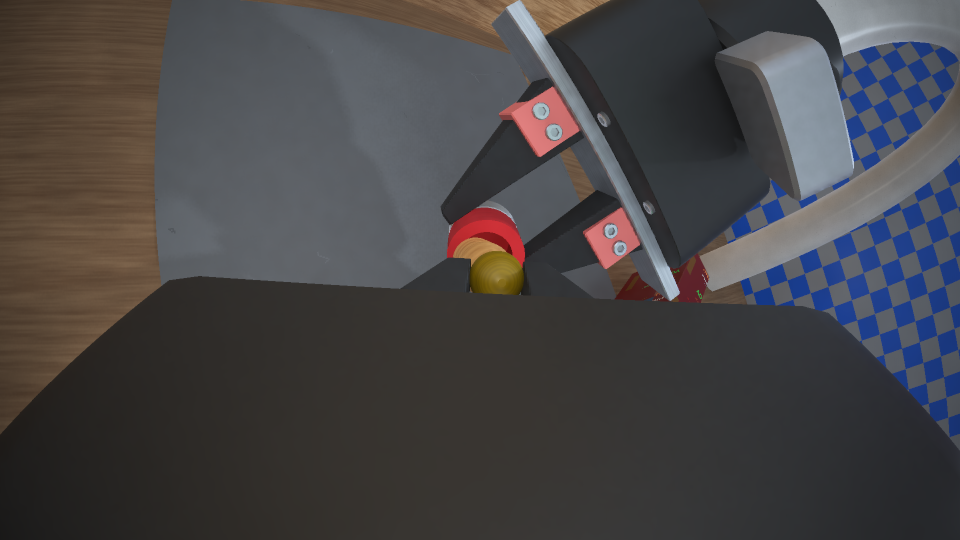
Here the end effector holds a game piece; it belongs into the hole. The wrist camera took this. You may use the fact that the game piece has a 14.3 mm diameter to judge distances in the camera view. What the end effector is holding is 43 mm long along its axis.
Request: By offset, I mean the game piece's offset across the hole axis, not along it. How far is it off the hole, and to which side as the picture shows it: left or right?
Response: 3.6 mm to the left
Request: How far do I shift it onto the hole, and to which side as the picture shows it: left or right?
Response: 3.6 mm to the right
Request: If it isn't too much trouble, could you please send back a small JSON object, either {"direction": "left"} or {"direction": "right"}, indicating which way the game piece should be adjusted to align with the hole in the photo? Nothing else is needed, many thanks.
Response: {"direction": "right"}
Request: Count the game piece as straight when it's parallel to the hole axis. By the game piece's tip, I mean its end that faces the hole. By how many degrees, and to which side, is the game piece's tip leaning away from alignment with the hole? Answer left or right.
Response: 8 degrees, left
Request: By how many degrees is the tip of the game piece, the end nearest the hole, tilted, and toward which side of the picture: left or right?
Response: 8° to the left
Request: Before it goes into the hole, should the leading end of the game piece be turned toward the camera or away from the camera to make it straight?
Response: toward
